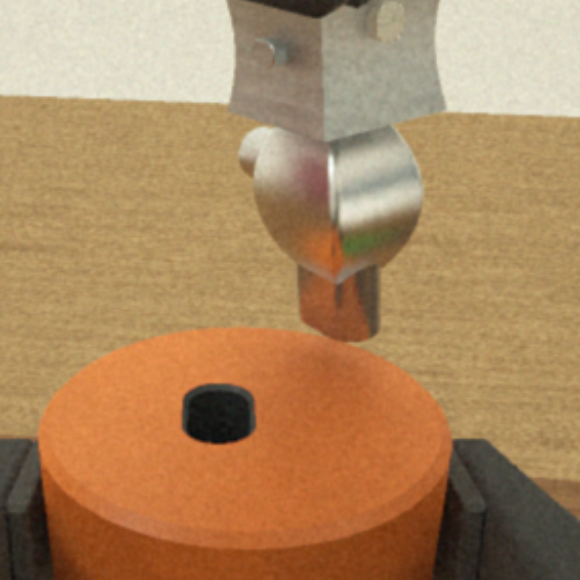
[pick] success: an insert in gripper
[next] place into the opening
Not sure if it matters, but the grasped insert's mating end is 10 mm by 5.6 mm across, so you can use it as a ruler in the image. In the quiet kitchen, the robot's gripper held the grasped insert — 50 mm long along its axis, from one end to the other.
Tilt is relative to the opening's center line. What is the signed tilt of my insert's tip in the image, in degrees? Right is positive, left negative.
5.4°

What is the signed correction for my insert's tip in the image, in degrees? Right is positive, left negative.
-5.4°

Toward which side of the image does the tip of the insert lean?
Right

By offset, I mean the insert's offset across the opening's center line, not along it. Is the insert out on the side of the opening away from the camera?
Yes

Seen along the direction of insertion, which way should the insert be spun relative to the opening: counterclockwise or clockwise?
It should be spun clockwise.

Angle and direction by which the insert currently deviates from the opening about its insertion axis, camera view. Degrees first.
29.9° counterclockwise

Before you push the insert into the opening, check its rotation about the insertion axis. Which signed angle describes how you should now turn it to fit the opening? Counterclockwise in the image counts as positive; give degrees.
-29.9°

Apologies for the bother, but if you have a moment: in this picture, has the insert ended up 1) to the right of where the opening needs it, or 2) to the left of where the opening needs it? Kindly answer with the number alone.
1
